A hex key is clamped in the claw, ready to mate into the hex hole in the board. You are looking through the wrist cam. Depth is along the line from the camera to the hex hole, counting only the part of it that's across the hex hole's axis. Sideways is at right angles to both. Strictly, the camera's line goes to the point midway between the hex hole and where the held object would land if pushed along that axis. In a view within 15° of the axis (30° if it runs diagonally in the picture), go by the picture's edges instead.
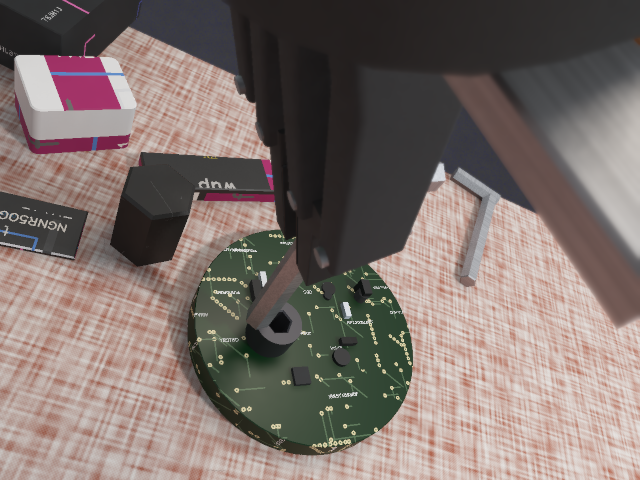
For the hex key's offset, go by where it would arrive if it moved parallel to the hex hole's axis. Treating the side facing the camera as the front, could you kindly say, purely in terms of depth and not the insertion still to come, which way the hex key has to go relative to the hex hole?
Toward the back
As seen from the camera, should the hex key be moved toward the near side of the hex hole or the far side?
far
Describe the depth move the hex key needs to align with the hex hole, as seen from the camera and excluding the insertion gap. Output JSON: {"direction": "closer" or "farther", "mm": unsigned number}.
{"direction": "farther", "mm": 7.8}
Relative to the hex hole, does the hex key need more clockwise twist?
Yes.
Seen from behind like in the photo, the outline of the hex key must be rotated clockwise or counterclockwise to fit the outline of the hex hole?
clockwise
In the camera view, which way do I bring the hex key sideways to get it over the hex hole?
To the right
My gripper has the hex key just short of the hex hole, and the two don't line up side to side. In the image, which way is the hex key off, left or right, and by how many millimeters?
Left, 7.3 mm
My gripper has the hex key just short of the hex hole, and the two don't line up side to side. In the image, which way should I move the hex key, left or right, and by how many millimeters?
Right, 7.3 mm
